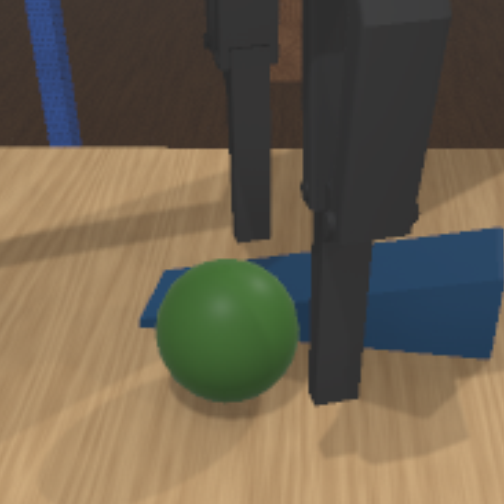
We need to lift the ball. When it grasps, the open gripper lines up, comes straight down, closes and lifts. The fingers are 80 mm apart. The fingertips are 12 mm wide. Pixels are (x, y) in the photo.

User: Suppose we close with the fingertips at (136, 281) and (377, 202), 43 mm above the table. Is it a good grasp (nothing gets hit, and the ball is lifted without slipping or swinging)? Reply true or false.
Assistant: false
